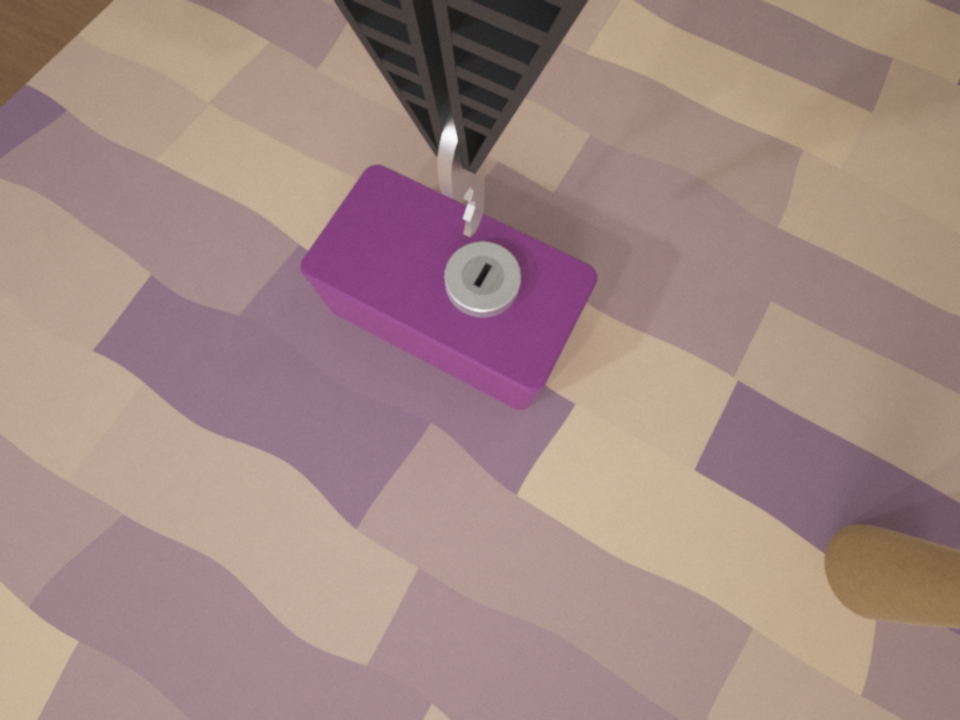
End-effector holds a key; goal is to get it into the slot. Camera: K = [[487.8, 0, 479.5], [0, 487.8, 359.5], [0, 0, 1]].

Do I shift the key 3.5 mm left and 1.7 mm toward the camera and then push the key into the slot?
No. That move goes the wrong way. Swing the key's back end 4 deg away from the camera, pivoting on its tip. Move the key 3.5 mm right and 1.7 mm toward the camera. Then slide it straight in.
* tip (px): (473, 227)
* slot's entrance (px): (482, 275)
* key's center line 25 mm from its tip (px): (473, 179)
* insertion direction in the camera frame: [-0.02, 0.27, 0.96]
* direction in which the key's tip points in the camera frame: [-0.01, 0.20, 0.98]
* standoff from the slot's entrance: 28.2 mm
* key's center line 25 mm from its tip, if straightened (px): (474, 173)
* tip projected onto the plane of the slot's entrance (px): (473, 270)
